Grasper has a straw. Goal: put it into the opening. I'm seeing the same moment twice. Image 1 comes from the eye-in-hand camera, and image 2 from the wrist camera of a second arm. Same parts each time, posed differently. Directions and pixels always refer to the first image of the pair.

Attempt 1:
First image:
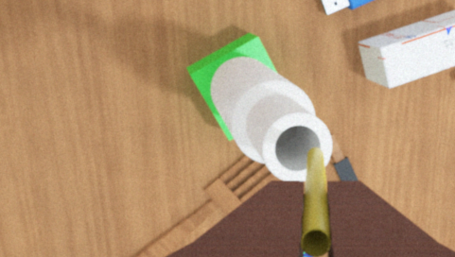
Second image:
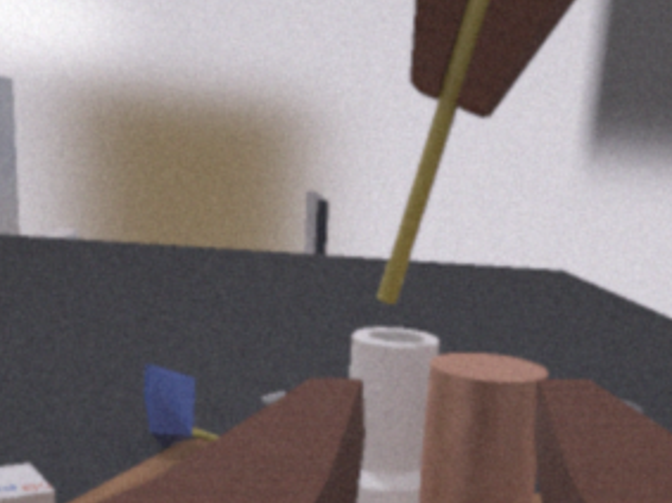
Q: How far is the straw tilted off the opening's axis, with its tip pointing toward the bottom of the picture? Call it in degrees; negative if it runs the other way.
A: 6
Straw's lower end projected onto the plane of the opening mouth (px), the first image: (308, 147)

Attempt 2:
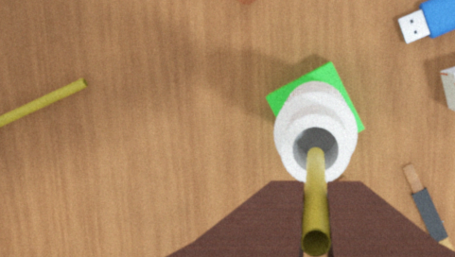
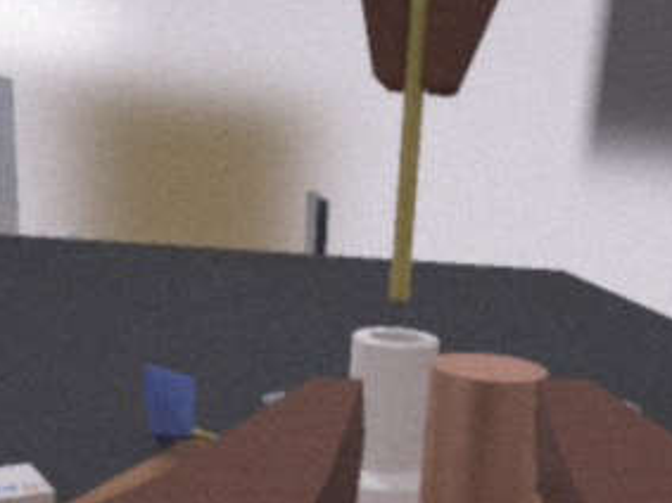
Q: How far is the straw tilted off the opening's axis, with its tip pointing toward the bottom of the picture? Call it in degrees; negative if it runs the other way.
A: 0
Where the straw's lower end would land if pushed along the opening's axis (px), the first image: (315, 150)

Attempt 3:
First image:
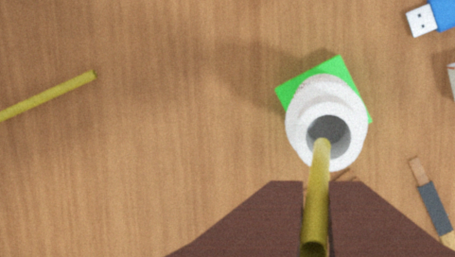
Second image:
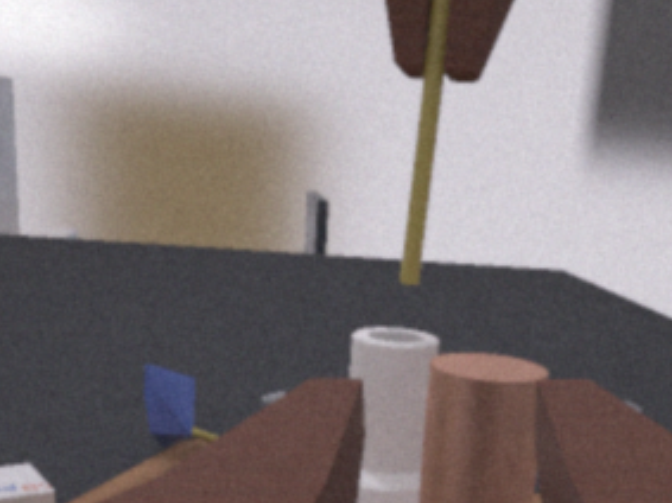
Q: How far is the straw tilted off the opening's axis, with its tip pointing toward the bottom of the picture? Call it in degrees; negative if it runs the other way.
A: -3
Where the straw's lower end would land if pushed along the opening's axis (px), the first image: (321, 139)

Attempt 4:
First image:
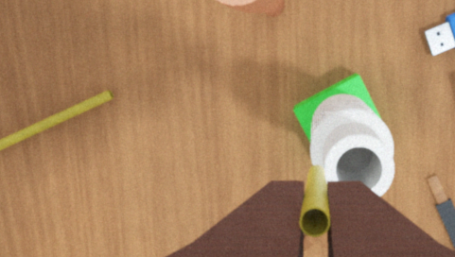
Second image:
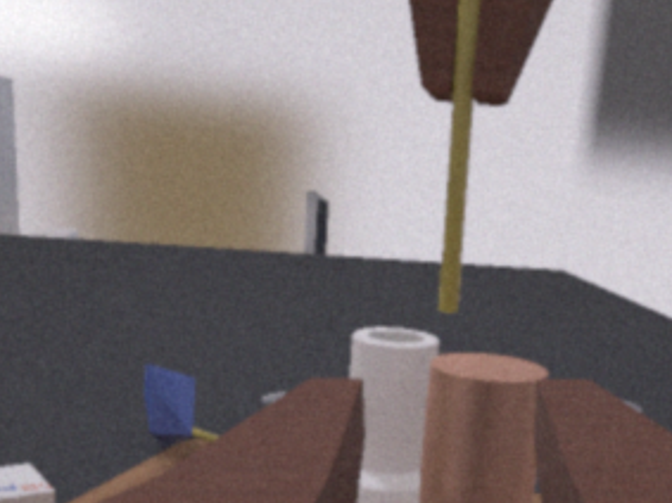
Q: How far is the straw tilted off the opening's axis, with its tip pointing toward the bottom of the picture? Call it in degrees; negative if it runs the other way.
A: 6
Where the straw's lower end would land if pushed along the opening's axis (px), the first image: (316, 167)

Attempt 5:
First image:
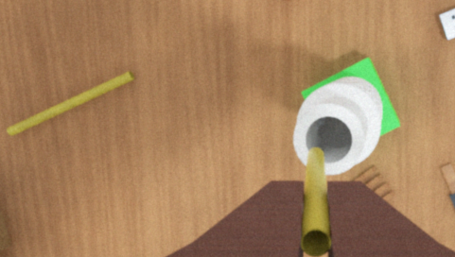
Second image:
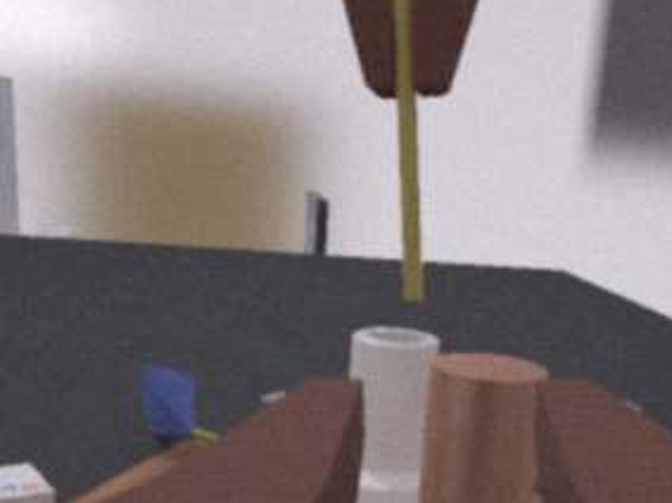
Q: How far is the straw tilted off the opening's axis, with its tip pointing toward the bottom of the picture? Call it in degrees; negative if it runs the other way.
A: -1
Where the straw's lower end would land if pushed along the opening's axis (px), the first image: (319, 150)
